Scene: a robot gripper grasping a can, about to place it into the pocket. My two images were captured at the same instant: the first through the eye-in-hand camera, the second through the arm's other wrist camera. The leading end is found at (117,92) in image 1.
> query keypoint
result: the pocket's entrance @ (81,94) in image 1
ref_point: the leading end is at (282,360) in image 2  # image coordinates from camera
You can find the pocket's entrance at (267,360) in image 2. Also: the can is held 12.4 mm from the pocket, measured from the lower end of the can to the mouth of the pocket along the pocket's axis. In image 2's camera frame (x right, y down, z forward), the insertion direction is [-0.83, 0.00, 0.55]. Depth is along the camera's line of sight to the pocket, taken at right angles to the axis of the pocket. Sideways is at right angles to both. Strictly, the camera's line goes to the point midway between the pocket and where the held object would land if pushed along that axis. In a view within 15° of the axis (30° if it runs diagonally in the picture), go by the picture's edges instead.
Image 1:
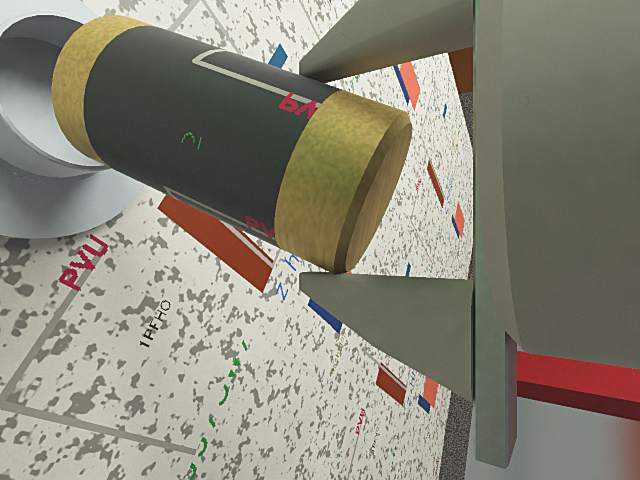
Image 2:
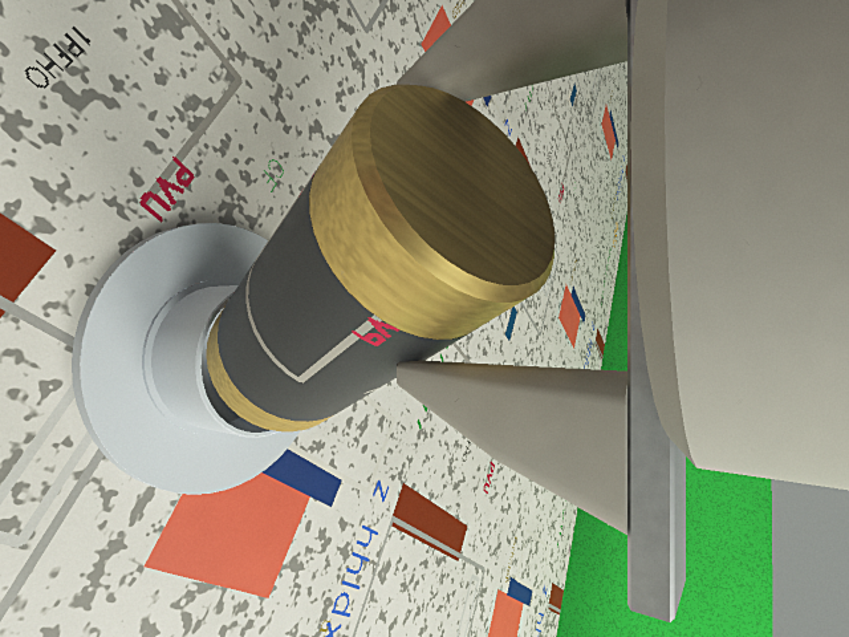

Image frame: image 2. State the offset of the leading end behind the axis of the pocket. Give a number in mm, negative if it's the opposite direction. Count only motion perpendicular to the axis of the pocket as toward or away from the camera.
-5

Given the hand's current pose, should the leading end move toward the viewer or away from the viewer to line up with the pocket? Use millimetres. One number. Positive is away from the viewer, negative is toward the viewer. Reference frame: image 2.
5

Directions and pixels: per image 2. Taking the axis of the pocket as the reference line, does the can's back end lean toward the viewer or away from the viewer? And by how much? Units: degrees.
toward, 20.9 deg

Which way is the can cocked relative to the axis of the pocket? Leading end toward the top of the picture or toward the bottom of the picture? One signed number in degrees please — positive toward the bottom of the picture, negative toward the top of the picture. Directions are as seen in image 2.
21.4

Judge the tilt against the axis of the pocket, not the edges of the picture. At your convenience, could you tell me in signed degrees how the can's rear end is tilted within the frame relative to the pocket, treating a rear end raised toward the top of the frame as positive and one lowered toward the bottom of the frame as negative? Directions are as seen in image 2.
+21.4°
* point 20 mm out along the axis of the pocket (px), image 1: (115,79)
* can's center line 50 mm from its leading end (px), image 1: (254,149)
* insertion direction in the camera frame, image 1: [-0.83, 0.00, 0.55]
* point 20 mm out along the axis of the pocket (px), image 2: (312,363)
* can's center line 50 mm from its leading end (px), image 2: (365,282)
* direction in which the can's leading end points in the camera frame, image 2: [-0.57, 0.40, 0.72]
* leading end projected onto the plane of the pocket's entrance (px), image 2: (255,358)
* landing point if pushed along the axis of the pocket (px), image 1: (96,101)

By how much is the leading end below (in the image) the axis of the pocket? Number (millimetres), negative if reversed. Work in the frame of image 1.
3

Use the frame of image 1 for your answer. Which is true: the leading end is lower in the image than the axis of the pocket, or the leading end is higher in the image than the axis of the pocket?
lower
